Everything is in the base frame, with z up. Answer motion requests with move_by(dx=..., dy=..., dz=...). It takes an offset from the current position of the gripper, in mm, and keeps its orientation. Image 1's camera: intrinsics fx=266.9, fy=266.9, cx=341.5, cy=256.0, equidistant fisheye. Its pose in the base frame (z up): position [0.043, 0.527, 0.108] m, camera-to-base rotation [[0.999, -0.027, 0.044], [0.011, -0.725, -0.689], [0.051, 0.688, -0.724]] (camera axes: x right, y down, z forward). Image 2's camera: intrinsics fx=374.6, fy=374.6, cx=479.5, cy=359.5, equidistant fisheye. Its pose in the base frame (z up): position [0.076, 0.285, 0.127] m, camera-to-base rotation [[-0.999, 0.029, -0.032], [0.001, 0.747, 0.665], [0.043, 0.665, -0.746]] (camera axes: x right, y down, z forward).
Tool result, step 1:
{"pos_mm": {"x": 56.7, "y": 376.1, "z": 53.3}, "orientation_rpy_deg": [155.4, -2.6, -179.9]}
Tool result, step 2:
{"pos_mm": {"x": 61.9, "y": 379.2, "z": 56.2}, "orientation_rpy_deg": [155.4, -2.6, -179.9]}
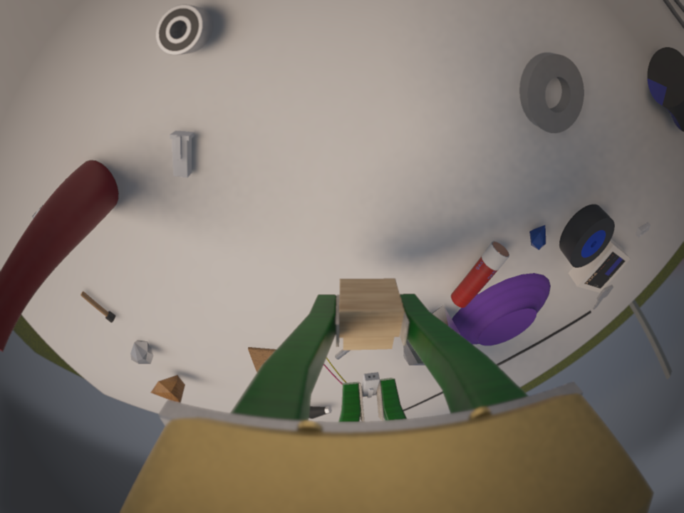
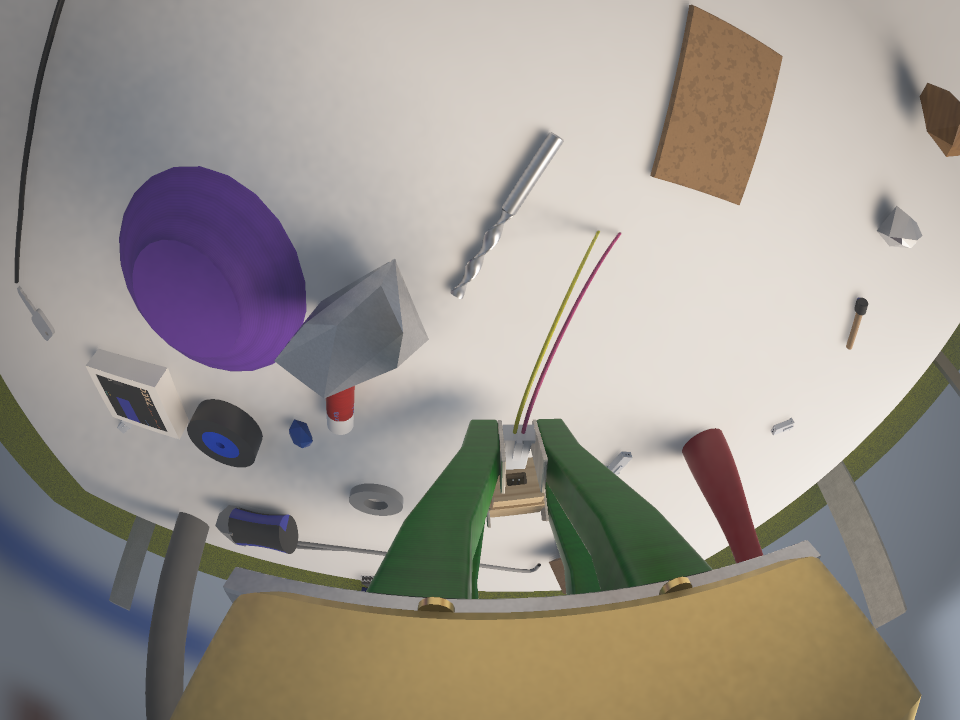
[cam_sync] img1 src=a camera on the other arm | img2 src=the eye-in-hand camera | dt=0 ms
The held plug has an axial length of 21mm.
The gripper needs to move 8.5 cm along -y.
move_by(dx=0.0, dy=-85.0, dz=0.0)
